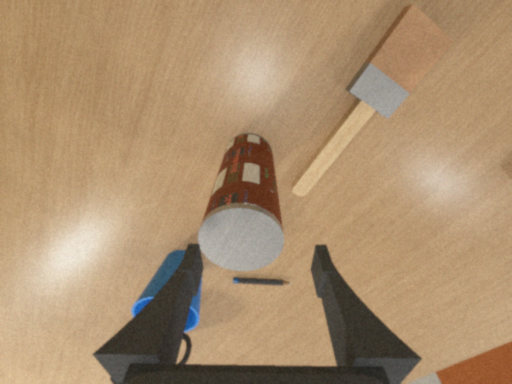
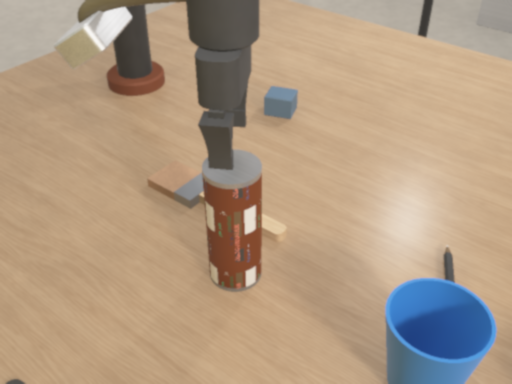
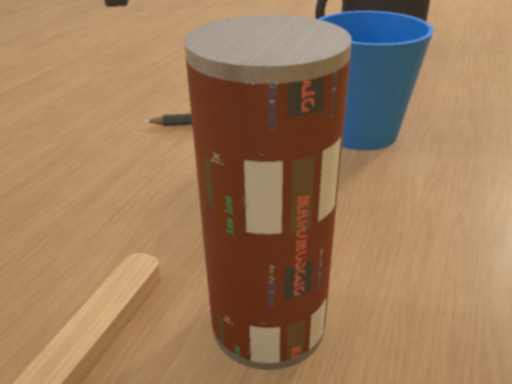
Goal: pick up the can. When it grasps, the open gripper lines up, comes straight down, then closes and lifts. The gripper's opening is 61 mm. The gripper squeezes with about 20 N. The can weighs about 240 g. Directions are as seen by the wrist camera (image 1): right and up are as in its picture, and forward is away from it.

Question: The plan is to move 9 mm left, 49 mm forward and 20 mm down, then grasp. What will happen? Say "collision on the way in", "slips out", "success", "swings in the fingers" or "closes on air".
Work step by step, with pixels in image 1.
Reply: Open fingertips: (205, 264) and (284, 265)
Their height above the table: 118 mm
Way in: clear.
Between the pads: nothing. They close 3 mm to the side of it.
Answer: closes on air

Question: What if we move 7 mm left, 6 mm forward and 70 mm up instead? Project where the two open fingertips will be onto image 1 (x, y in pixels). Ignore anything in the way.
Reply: (192, 133) and (297, 133)

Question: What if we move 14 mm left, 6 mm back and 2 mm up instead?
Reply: (173, 255) and (288, 256)
